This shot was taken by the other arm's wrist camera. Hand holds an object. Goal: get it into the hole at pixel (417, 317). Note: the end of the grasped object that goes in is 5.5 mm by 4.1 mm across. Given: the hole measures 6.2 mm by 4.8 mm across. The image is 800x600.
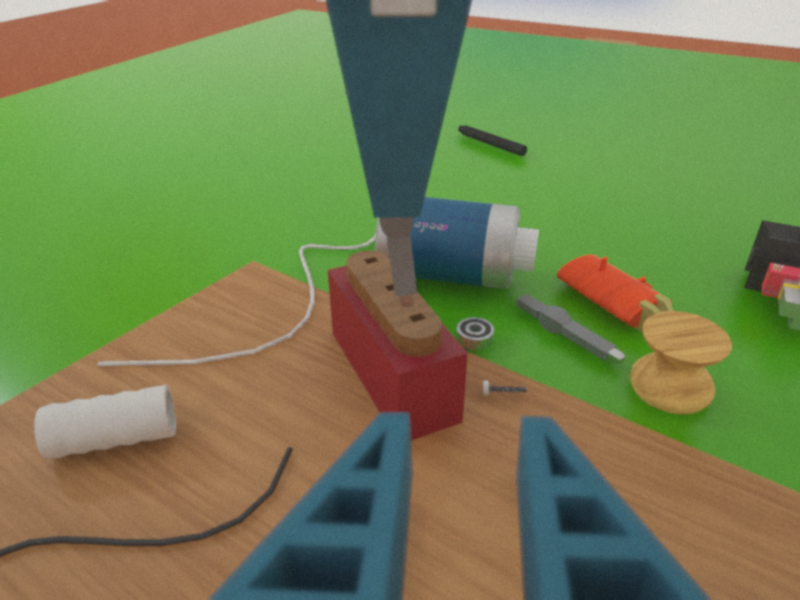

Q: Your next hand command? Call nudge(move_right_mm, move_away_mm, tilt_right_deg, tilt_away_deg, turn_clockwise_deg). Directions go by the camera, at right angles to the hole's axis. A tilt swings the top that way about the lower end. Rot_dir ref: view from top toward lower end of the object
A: nudge(4.2, 9.8, 5, 8, -22)
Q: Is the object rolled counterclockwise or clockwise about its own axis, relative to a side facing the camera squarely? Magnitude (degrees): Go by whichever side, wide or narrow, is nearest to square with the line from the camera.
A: Can't tell exactly from this view: probably between 27° clockwise and 4° counterclockwise. I'd look again from closer, or from another side.
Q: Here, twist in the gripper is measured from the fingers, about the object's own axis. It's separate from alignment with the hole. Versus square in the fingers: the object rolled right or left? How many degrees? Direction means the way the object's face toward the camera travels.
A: Hard to tell from this view: probably between 16° left and 15° right. A closer look or another angle would help.
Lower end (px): (407, 304)
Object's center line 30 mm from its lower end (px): (399, 244)
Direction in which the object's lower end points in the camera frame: [0.09, 0.74, 0.67]
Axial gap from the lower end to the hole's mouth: 0.014 m
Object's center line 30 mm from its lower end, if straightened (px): (407, 238)
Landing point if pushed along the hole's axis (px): (407, 331)
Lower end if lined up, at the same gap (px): (417, 290)
